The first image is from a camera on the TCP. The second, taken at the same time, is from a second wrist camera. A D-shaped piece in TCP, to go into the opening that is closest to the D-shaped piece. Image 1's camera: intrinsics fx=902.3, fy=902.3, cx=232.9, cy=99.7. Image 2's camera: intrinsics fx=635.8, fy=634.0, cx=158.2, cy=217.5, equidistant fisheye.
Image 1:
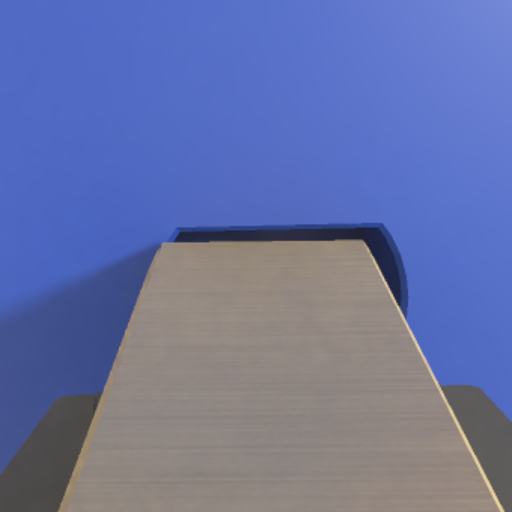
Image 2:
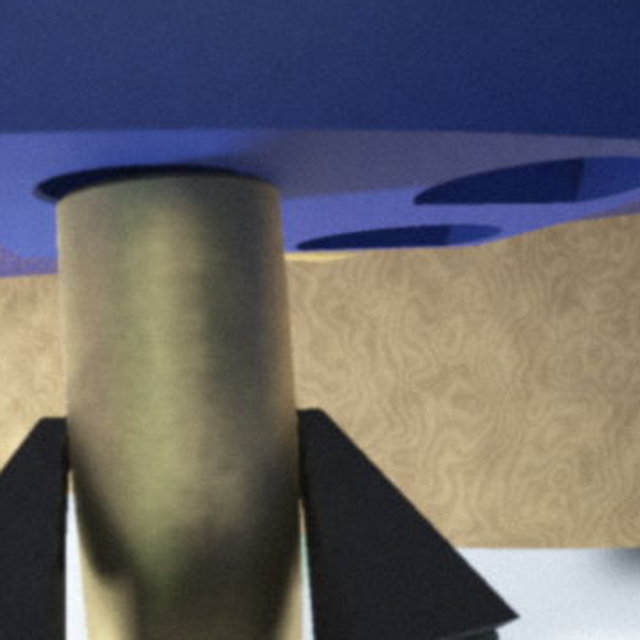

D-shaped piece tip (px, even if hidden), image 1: (263, 306)
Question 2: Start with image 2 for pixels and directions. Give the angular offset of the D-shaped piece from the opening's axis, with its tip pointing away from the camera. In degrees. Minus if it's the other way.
+0.6
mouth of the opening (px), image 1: (280, 300)
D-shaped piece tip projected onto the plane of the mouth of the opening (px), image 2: (167, 192)
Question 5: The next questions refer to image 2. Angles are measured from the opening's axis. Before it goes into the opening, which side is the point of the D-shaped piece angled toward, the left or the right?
It's angled toward the left.
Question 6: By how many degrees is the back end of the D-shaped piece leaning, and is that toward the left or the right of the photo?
2.4°, toward the right.
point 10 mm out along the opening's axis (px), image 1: (285, 320)
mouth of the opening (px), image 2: (150, 193)
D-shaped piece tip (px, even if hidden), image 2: (167, 197)
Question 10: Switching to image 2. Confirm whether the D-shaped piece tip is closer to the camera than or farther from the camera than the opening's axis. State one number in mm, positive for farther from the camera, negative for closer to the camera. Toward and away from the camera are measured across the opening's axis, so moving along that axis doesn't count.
-0.6
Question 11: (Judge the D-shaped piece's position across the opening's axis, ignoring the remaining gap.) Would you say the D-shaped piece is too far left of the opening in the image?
No
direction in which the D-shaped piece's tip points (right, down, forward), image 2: [-0.06, -0.98, 0.17]
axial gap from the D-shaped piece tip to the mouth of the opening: 1.0 mm
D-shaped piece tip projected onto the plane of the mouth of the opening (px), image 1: (262, 305)
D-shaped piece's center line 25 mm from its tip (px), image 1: (266, 363)
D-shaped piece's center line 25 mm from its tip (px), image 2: (176, 332)
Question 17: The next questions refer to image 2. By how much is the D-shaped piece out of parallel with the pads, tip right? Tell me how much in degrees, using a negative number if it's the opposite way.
-2.3
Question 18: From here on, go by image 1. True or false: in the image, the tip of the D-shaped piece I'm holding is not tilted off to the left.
True
